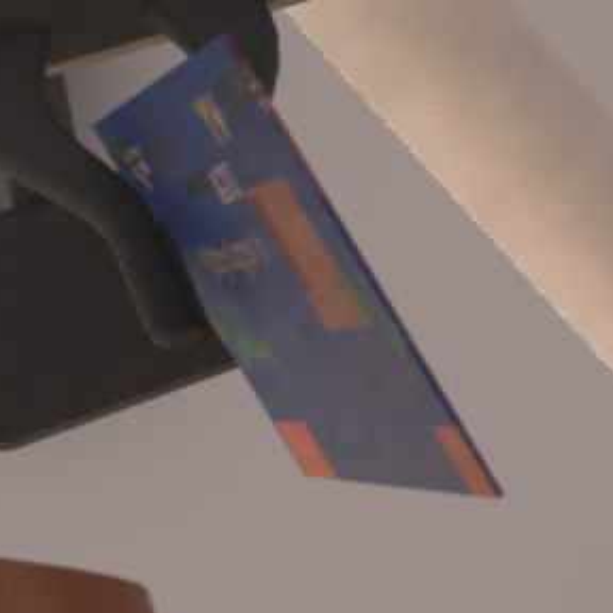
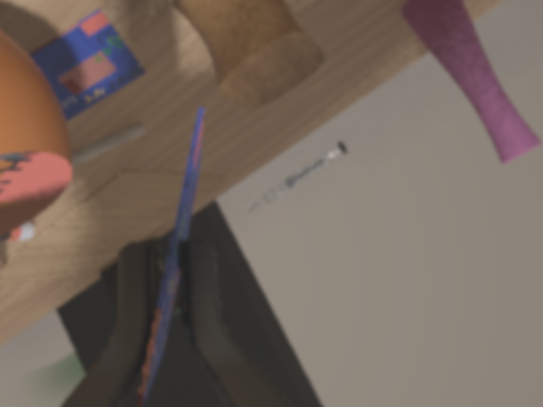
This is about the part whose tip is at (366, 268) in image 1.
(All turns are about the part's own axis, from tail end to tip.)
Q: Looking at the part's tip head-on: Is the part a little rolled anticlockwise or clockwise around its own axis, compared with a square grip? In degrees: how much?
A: 14° anticlockwise

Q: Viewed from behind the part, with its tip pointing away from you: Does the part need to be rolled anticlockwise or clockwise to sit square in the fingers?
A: Anticlockwise

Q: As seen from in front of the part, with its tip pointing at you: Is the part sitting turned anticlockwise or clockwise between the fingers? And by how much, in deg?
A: 14° anticlockwise

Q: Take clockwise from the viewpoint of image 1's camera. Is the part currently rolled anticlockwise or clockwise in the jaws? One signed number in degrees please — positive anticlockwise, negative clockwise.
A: +14
